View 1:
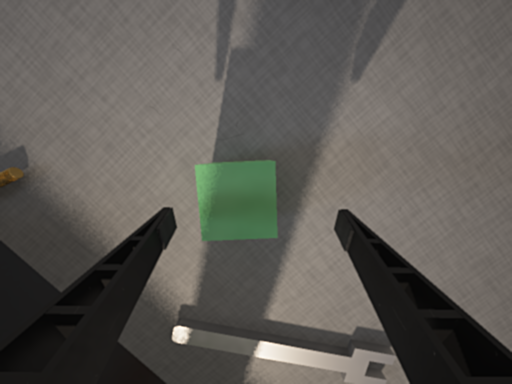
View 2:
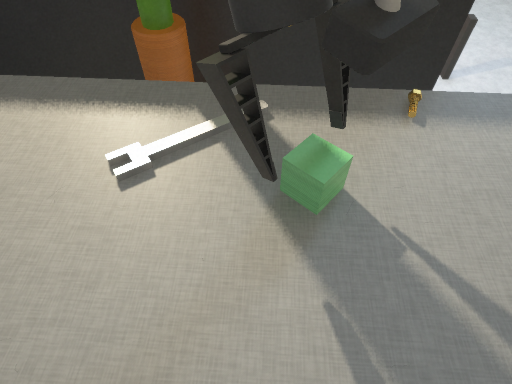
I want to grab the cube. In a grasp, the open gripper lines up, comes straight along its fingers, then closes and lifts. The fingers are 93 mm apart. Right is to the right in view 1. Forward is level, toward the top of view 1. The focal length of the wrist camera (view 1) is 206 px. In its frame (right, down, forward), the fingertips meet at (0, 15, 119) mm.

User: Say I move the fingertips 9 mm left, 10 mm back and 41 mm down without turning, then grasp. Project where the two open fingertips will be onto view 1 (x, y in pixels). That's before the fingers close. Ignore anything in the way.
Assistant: (184, 215) and (302, 216)

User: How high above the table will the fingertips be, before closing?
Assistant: 19 mm

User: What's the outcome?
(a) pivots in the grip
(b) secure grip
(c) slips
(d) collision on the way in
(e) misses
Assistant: b
